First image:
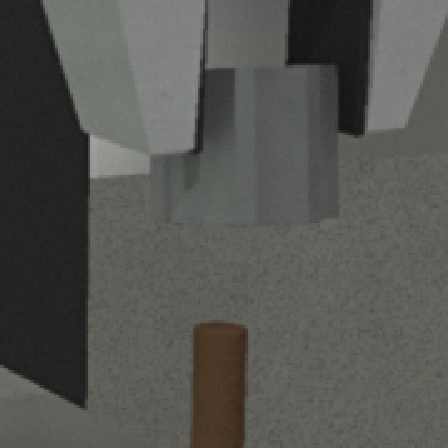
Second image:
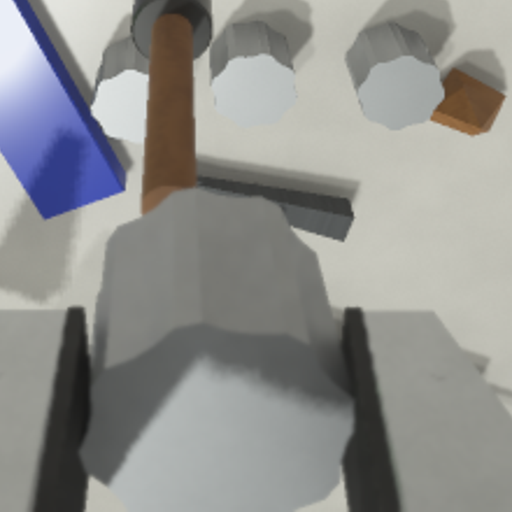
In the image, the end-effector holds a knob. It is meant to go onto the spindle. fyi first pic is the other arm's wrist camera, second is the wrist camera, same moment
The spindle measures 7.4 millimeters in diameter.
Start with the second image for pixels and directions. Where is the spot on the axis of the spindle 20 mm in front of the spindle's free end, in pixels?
[166, 333]

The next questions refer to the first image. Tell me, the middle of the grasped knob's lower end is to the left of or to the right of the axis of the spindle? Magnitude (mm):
right, 3 mm

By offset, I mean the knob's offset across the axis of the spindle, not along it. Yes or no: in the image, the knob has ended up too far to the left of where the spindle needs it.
No

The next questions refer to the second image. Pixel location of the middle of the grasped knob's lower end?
[208, 282]

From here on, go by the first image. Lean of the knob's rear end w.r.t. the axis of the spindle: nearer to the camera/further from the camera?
further

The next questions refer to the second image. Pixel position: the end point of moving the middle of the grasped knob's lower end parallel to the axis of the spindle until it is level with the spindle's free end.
[204, 197]

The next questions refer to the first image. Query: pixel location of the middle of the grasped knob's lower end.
[244, 218]

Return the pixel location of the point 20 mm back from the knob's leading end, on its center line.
[241, 71]

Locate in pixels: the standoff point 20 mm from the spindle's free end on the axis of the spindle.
[224, 182]

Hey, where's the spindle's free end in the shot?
[220, 328]

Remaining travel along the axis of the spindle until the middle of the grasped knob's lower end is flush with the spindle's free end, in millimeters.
14 mm

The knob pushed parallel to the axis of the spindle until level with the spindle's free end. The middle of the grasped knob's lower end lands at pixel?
[241, 322]

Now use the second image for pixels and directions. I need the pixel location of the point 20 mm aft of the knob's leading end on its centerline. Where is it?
[218, 431]

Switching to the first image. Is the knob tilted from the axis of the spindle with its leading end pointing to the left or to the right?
right

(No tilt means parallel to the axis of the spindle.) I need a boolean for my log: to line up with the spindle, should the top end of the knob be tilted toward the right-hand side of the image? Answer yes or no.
yes

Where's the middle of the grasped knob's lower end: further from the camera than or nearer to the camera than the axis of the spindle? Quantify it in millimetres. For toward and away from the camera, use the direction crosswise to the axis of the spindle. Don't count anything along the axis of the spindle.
further, 4 mm

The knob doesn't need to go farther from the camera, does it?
No, it doesn't.

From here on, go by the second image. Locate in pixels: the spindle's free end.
[169, 208]
